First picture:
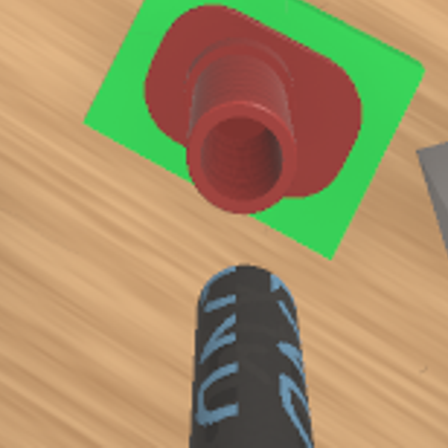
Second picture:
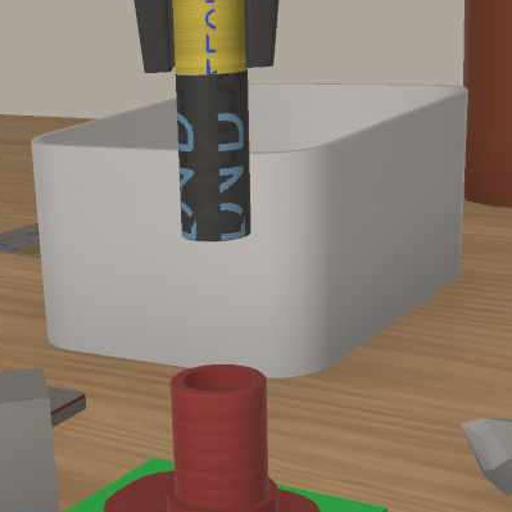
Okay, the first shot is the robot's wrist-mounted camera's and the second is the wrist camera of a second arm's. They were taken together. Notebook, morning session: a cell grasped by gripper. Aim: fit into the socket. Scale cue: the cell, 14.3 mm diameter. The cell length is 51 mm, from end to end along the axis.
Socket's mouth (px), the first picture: (241, 158)
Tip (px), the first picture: (246, 313)
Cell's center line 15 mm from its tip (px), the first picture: (249, 401)
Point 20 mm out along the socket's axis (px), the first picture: (243, 220)
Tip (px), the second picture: (216, 235)
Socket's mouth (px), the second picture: (218, 379)
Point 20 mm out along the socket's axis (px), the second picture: (215, 286)
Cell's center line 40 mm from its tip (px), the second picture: (210, 32)
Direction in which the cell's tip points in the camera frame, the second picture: [0.06, 0.94, 0.35]
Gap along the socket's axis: 28.5 mm
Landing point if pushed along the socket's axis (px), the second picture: (220, 366)
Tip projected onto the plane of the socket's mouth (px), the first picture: (242, 205)
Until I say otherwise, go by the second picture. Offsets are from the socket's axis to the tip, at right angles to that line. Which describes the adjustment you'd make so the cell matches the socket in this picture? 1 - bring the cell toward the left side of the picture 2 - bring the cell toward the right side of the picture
1
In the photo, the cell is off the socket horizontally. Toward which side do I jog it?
The left side
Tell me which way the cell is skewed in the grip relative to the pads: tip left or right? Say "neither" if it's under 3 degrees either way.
neither
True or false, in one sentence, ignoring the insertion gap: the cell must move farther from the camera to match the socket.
False, it must not move farther from the camera.
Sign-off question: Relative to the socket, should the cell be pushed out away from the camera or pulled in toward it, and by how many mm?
In toward the camera, 8.2 mm
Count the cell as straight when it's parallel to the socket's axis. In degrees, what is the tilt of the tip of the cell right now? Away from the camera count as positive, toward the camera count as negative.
-2°
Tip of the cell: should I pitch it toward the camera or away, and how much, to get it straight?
Away, 2°
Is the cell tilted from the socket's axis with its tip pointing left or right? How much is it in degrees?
0 degrees
